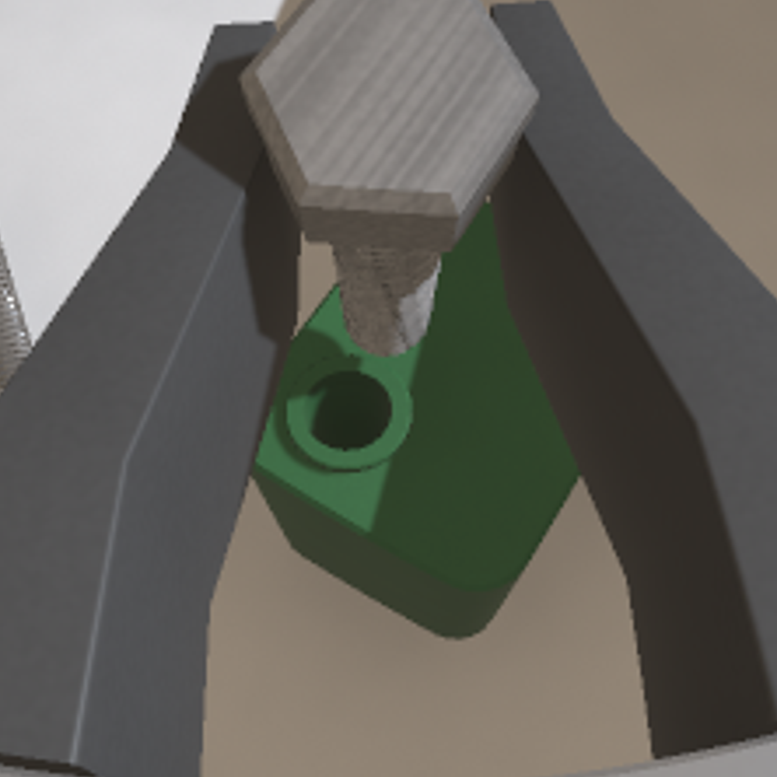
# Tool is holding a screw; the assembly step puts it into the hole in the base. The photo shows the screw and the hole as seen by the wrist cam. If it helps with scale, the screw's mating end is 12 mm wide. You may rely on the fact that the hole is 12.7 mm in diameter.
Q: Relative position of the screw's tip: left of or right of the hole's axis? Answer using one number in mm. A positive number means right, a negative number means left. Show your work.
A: Leading end at (386, 317), hole at (347, 410)
Gap along the axis ≈ 9.0 mm
Pushed straight in, it lands at (387, 341)
Its miss has a component of 47.2 px right
Scale that way ≈ 6.91 px/mm
Offset = 47.2 / 6.91 = 6.8 mm
Answer: 6.8
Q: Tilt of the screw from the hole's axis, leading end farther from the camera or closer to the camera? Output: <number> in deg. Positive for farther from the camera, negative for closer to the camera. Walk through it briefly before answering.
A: If it were straight, the screw would be seen about 25° from end-on
It's seen about 12° from end-on
Its top leans 25 - 12 = 13° closer to the camera, so its leading end points farther from the camera
Answer: 13
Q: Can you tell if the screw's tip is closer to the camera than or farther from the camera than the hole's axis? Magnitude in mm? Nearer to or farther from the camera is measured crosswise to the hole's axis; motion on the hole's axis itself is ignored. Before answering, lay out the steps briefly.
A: Leading end at (386, 317), hole at (347, 410)
Gap along the axis ≈ 9.0 mm
Pushed straight in, it lands at (387, 341)
Its miss has a component of 63.5 px farther from the camera
Scale that way ≈ 6.17 px/mm
Offset = 63.5 / 6.17 = 10.3 mm
Answer: Farther, 10.3 mm
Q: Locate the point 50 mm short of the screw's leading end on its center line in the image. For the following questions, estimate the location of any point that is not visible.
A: (387, 204)
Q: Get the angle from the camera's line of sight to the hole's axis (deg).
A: 19°
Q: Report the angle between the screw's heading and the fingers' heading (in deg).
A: 67°
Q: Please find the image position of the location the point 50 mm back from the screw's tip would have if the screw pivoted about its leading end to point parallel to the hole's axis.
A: (373, 110)
